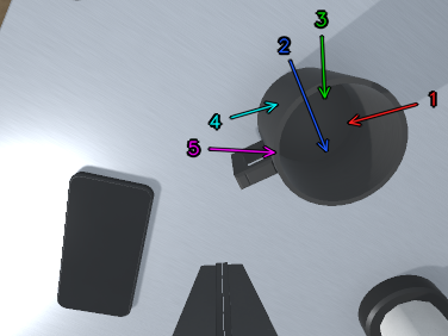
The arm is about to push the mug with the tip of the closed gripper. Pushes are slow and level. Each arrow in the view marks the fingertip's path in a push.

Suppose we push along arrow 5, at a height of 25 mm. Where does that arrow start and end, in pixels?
From (209, 149) to (273, 152)

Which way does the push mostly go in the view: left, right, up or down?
right

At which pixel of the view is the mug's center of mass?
(310, 130)

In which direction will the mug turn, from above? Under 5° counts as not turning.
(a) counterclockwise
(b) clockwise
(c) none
a
